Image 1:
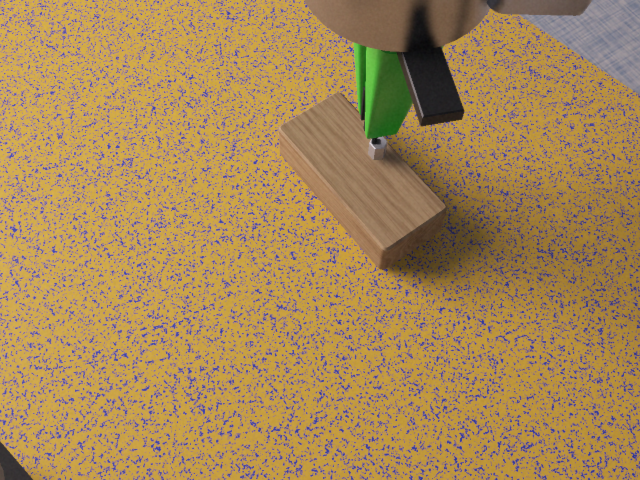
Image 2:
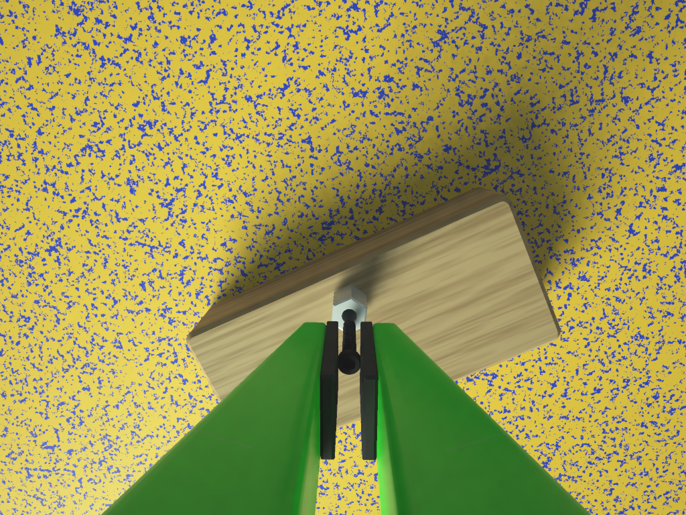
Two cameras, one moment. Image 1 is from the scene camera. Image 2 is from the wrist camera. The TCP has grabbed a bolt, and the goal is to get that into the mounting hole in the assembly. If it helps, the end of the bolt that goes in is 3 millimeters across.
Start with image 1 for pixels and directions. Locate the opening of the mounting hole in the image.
(378, 141)

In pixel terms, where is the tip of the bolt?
(374, 142)

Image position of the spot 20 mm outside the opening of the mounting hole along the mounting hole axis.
(381, 117)

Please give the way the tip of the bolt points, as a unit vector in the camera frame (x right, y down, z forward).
[-0.01, 0.46, 0.89]

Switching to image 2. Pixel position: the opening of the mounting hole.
(349, 316)

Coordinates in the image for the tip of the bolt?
(349, 325)

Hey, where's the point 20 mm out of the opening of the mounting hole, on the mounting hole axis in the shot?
(349, 351)

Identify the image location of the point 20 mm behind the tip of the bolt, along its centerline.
(349, 362)

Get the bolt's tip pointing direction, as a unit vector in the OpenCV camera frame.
[0.02, -0.23, 0.97]

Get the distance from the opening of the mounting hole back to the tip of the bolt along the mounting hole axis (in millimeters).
0.1 mm

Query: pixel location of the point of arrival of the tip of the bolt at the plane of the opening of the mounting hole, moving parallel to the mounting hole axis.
(349, 325)

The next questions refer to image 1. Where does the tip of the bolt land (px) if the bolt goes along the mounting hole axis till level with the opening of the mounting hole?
(374, 142)

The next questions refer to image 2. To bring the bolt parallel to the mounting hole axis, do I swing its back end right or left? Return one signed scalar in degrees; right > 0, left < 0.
0

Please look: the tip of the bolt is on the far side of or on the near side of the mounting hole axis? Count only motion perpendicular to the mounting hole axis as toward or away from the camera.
far side

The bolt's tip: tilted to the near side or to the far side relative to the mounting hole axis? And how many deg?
0°

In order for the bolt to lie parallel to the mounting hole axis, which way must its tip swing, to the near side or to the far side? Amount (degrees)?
0°
